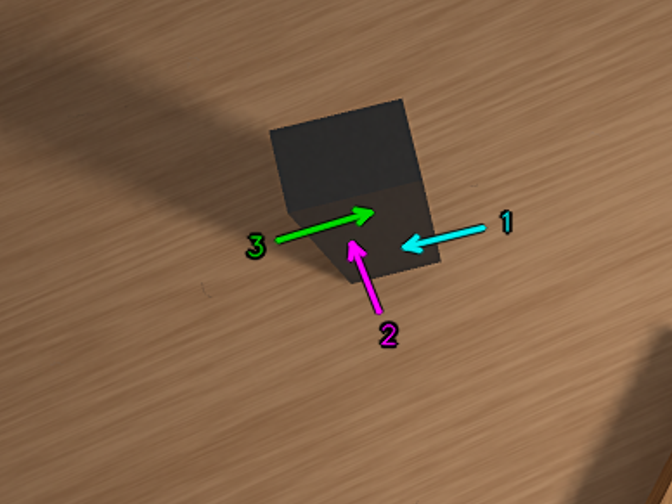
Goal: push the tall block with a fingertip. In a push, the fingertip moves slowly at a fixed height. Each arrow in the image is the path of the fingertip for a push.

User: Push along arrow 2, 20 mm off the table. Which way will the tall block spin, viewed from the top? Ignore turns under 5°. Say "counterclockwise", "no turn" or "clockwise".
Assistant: clockwise
